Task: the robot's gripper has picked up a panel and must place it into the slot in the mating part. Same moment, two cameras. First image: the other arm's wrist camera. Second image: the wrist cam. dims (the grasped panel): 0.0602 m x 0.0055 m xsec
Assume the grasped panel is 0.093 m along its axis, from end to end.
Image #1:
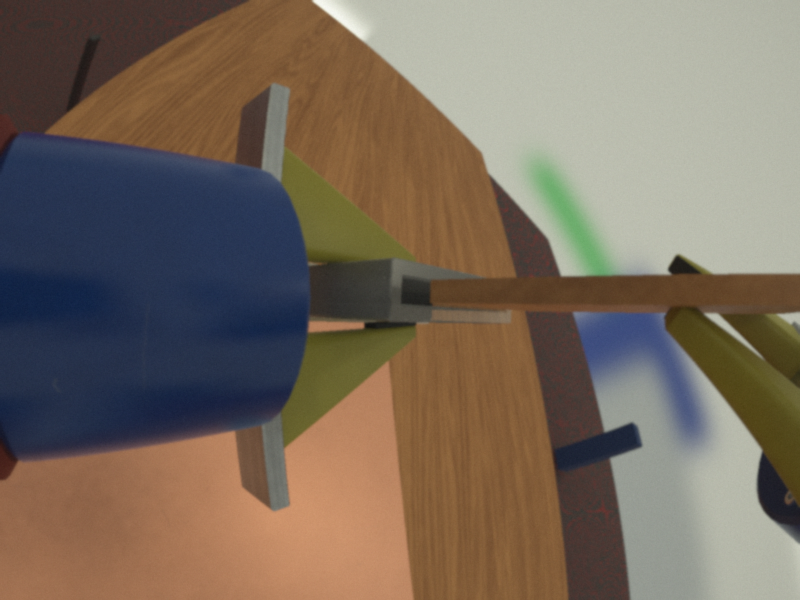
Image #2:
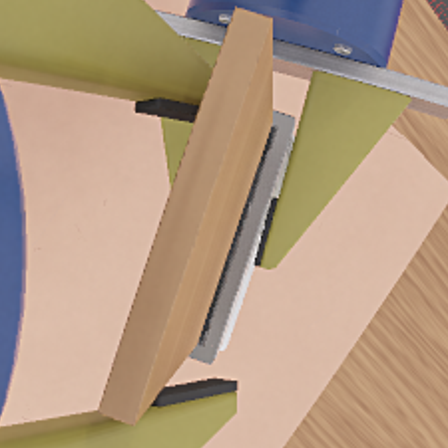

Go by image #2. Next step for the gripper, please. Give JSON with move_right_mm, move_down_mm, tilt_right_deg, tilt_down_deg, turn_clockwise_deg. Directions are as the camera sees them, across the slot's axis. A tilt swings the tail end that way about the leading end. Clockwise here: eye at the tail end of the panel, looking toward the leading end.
{"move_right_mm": 0.2, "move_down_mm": 0.1, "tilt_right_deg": 0, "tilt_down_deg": 0, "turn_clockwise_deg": 0}
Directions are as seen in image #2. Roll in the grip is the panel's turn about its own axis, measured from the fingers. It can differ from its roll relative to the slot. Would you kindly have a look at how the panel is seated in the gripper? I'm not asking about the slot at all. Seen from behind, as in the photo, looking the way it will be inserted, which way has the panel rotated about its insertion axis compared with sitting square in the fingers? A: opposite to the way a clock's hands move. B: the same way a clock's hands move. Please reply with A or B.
B
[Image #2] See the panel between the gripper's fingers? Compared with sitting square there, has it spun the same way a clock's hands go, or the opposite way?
It has spun the same way as a clock's hands, by 19°.
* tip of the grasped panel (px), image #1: (487, 298)
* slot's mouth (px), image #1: (466, 298)
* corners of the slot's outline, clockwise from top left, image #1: (403, 277), (507, 294), (506, 311), (402, 303)
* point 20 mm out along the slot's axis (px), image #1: (525, 298)
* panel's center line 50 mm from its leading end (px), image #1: (658, 299)
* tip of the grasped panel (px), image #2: (224, 230)
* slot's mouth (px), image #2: (226, 232)
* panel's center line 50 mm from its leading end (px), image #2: (208, 224)
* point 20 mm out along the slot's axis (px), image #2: (222, 229)
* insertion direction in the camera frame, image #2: [0.04, -0.02, 1.00]
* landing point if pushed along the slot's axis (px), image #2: (226, 231)
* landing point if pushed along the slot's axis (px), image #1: (466, 298)
